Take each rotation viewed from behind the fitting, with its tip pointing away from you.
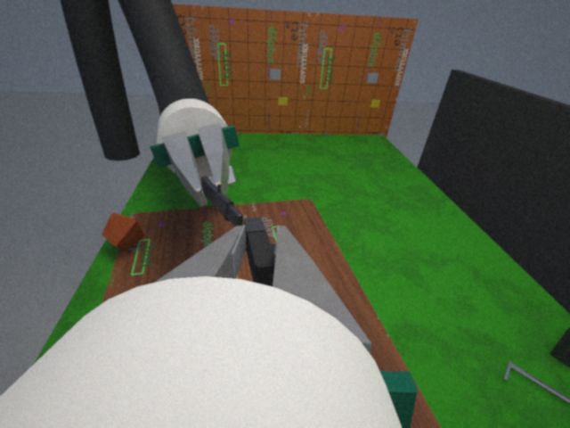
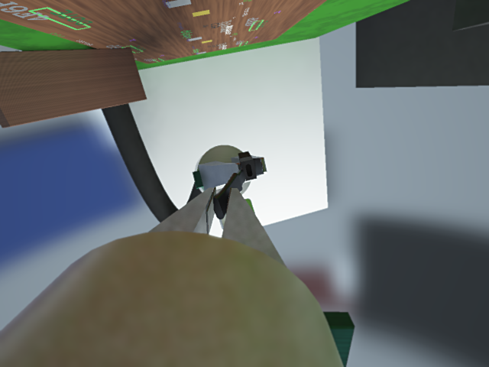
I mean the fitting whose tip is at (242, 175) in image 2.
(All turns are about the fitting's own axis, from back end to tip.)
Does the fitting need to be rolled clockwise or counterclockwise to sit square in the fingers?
Clockwise
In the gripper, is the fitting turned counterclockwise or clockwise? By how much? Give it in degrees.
18° counterclockwise
